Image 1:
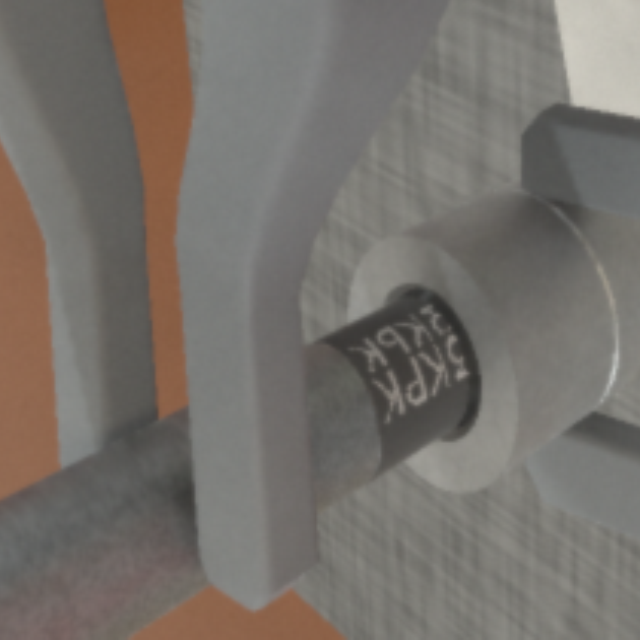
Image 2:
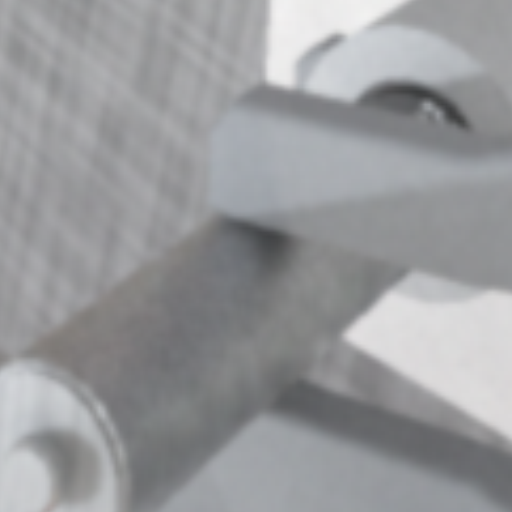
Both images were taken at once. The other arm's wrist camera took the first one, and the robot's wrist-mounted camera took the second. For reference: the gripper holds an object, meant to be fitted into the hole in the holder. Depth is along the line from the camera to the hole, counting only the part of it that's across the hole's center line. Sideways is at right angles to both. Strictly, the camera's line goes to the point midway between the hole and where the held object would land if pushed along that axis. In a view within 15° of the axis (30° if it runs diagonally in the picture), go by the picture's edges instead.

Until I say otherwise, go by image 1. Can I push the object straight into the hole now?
Yes. It's lined up and straight, so slide it straight in.
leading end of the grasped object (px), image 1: [425, 362]
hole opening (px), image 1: [427, 361]
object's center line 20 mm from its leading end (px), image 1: [215, 482]
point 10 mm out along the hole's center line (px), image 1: [330, 416]
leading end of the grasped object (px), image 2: [411, 164]
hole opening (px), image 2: [412, 163]
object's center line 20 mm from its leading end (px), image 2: [276, 276]
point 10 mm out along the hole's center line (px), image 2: [349, 215]
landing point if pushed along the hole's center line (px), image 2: [412, 163]
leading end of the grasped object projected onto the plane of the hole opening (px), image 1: [427, 361]

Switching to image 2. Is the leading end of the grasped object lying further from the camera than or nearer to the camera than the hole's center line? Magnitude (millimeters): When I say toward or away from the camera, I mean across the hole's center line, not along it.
0.0 mm

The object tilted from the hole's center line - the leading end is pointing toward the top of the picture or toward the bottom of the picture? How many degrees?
0°

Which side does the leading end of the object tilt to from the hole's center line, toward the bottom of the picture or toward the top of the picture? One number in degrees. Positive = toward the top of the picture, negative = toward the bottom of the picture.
0
